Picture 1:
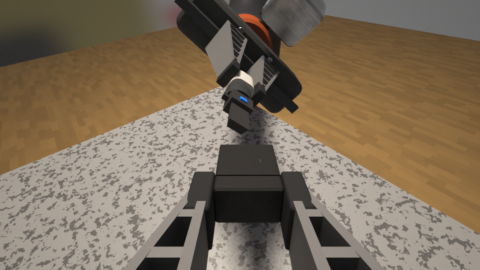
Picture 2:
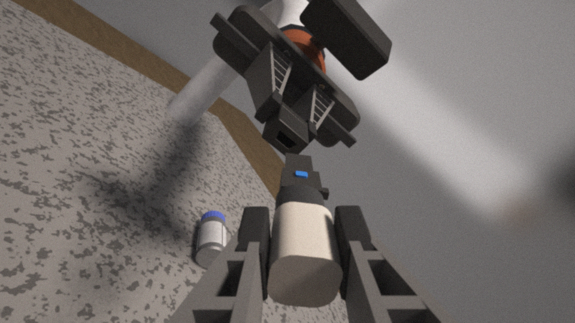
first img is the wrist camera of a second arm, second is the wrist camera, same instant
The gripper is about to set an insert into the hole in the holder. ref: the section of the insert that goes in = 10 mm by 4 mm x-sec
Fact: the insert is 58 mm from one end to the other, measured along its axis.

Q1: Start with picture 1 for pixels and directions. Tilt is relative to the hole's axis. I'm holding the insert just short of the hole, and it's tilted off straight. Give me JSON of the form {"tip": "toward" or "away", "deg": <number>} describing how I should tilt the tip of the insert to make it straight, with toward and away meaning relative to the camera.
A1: {"tip": "toward", "deg": 4}

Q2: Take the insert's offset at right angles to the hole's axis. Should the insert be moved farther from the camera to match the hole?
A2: Yes

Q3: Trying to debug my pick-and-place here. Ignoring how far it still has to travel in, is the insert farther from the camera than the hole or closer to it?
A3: Closer

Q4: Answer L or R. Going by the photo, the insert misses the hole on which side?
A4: L

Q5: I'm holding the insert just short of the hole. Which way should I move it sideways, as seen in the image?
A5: Right.
